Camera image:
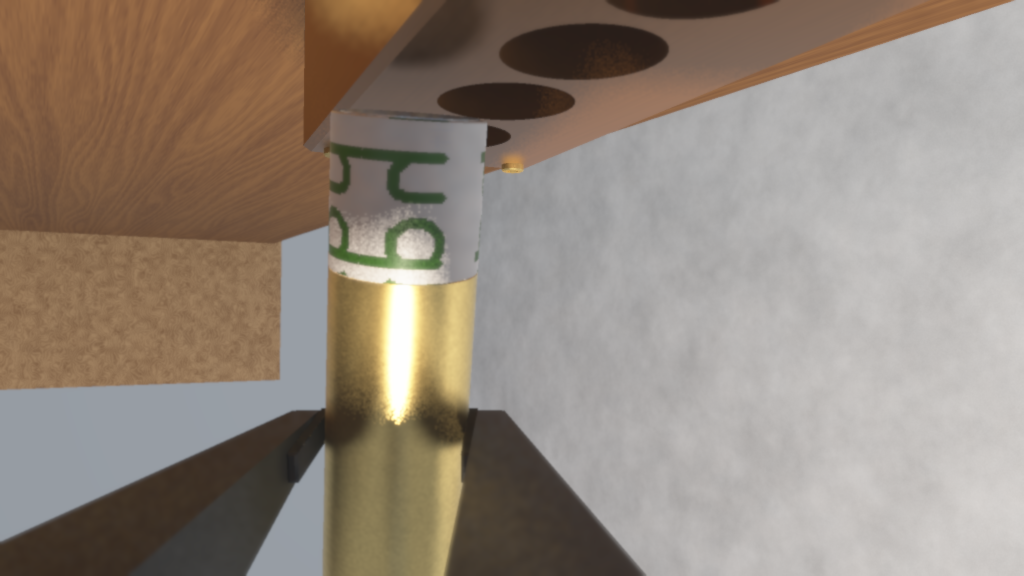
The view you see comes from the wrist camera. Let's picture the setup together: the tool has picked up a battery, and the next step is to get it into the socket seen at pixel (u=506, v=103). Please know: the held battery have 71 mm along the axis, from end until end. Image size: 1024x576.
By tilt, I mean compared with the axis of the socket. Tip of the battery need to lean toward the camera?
No

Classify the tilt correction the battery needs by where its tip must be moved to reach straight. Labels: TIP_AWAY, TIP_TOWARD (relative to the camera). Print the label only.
TIP_AWAY

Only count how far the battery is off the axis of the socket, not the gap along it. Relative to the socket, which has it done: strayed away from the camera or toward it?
toward

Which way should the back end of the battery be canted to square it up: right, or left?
It should be canted right.

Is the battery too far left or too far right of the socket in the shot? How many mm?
Left, 13.9 mm

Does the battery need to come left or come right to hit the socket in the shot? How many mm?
Right, 13.9 mm

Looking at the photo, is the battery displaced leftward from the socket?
Yes
